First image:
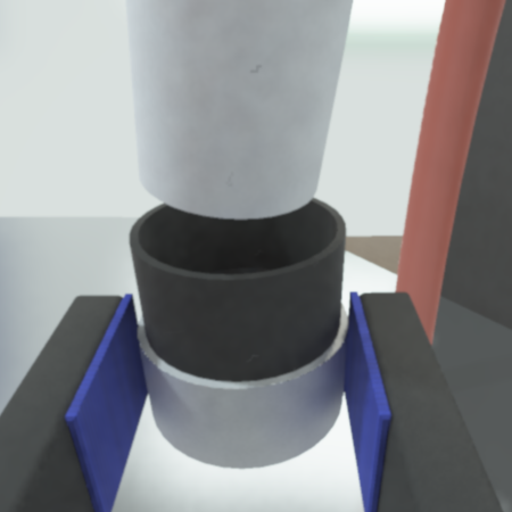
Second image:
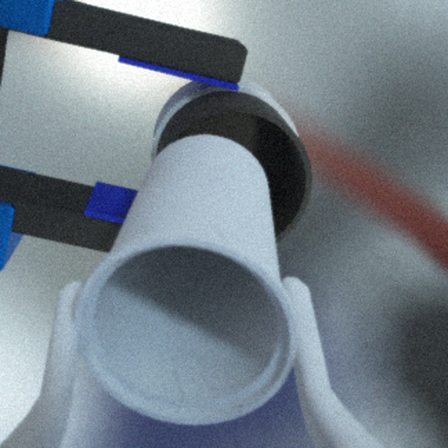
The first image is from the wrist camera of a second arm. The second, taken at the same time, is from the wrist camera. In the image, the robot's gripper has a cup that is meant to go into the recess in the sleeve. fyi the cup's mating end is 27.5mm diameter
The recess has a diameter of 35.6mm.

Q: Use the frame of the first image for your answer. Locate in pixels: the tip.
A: (229, 174)
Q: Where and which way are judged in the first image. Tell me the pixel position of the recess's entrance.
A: (238, 224)
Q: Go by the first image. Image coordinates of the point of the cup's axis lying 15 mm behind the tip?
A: (235, 74)
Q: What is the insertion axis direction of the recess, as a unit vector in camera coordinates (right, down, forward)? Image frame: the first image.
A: [0.02, 0.87, 0.50]
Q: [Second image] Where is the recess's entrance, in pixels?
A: (232, 183)
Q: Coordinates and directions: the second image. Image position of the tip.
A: (205, 193)
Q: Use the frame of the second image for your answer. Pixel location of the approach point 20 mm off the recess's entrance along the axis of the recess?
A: (241, 215)
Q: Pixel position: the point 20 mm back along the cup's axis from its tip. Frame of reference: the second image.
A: (198, 239)
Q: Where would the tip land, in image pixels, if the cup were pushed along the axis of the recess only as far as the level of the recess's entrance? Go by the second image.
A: (203, 176)
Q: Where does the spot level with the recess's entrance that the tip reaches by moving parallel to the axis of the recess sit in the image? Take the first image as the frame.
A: (234, 243)
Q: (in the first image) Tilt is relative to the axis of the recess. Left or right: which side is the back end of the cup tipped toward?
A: Right
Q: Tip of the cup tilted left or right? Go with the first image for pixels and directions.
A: Left
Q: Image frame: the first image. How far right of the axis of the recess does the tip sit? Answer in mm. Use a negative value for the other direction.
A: -0.9
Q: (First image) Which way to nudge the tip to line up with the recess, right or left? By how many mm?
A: Right, 0.9 mm
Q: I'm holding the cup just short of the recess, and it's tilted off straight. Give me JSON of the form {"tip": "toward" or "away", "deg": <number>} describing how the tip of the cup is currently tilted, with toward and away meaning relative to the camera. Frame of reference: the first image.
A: {"tip": "away", "deg": 6}
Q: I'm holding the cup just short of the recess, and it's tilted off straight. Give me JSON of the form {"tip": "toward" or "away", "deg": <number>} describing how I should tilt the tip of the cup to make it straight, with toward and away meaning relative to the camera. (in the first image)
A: {"tip": "toward", "deg": 6}
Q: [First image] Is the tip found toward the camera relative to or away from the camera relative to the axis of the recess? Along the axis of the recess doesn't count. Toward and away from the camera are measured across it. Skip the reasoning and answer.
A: Toward
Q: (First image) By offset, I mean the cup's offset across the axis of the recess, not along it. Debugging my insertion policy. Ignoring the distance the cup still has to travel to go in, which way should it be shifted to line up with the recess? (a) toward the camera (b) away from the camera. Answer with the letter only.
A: b
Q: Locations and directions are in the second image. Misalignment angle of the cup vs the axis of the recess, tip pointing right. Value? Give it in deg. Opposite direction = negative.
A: 8
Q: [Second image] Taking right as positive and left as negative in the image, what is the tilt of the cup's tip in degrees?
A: 8°
